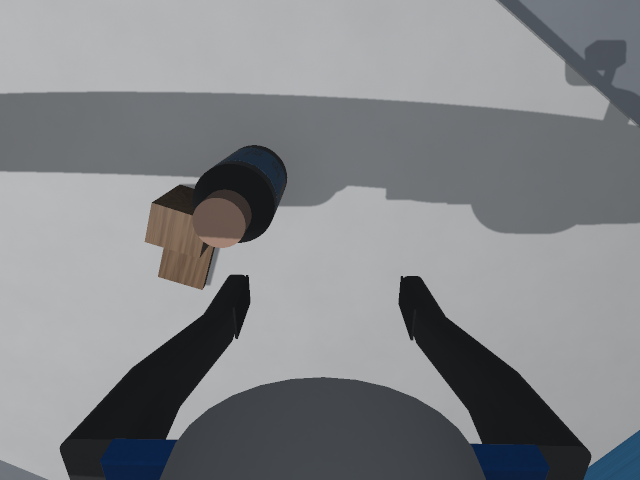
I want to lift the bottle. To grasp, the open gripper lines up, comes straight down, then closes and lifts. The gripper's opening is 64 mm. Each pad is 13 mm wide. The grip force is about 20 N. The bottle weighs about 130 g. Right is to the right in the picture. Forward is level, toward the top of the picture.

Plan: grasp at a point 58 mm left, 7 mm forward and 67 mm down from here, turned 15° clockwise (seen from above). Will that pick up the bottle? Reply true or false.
true
